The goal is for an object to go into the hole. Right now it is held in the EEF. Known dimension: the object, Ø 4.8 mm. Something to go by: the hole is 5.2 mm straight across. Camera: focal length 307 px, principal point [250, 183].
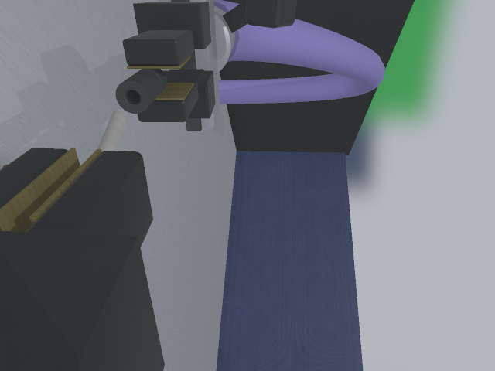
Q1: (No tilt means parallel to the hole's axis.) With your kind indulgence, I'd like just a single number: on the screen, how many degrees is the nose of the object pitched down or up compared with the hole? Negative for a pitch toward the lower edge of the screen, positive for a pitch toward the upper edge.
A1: +12°
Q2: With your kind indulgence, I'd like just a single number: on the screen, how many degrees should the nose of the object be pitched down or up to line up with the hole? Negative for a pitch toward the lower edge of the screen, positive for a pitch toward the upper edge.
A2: -12°
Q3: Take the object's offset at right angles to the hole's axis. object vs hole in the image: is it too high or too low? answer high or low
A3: low
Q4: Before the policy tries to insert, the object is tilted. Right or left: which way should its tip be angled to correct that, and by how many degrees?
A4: Right, 6 degrees
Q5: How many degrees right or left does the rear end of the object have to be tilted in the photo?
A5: 6° left.
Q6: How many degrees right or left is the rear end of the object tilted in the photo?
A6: 6° right.
